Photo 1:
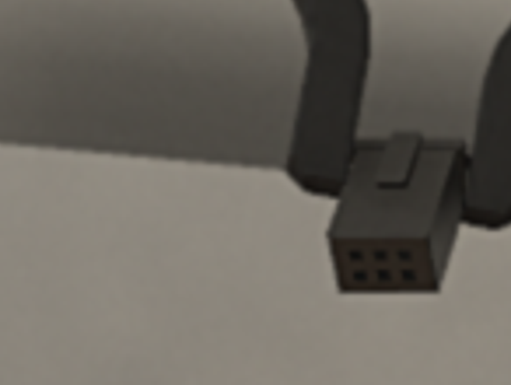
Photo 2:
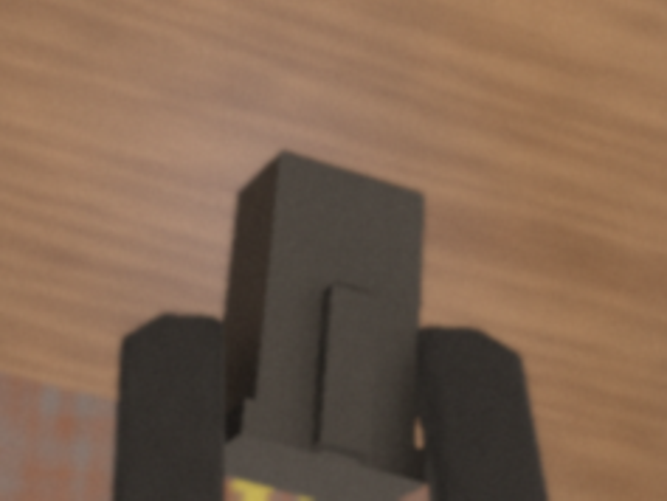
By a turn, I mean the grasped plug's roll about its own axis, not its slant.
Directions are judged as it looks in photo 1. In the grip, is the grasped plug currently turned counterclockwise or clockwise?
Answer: counterclockwise
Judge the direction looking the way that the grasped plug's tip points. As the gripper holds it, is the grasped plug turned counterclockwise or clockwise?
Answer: clockwise
